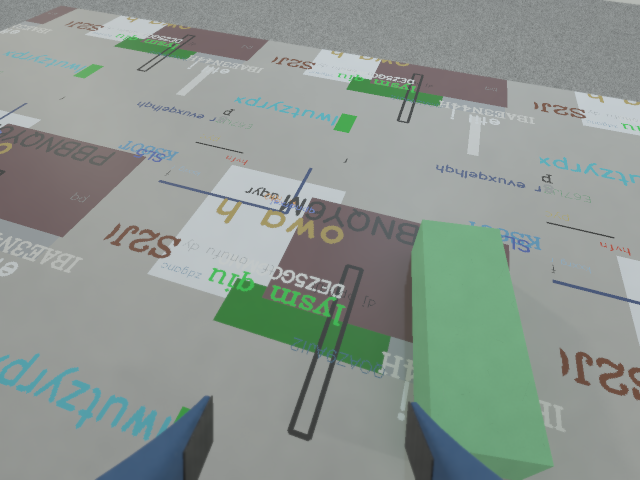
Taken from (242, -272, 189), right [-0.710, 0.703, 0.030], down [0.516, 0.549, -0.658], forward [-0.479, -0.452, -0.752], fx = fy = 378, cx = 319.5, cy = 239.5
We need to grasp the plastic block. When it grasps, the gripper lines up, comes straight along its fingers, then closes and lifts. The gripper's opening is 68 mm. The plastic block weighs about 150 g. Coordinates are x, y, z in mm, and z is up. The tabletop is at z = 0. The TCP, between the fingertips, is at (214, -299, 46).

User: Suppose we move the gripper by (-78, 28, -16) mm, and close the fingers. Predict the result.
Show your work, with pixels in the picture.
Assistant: Open fingertips: (401, 346) and (552, 351)
Their height above the table: 30 mm
Way in: clear.
The fingers overlap it by 11 mm from their tips.
Width at the pads: 46 mm
Once gripped, the pads press on it about 10° from head-on.
Weight: about 150 g
Center of mass: (463, 329)
The pads can hold that.
Answer: It's held firmly, and lifts cleanly.
